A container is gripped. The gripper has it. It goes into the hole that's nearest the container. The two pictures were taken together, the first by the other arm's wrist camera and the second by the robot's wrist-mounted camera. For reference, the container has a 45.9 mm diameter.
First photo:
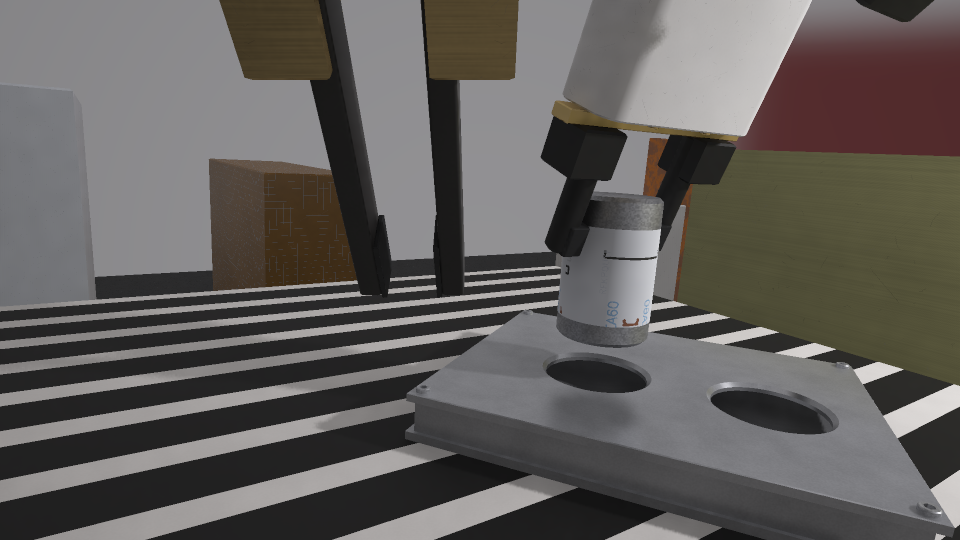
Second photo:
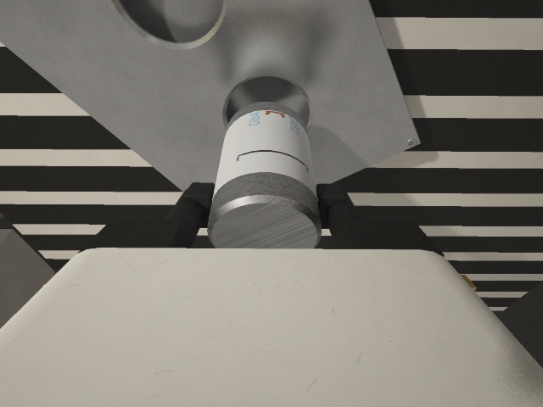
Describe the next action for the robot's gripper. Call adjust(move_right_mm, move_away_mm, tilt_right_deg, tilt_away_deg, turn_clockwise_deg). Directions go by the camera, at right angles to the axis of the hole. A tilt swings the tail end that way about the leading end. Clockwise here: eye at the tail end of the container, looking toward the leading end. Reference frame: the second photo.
adjust(0.4, 0.1, 0, 0, 0)
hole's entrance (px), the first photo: (596, 370)
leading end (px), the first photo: (600, 334)
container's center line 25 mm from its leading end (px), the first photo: (605, 286)
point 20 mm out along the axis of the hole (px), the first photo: (600, 333)
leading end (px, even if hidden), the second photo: (266, 137)
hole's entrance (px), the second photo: (268, 119)
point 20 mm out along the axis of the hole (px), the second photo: (267, 138)
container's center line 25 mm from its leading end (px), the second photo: (266, 166)
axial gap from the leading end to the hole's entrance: 19.9 mm
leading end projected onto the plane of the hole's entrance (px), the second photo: (267, 119)
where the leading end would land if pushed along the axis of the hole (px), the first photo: (596, 370)
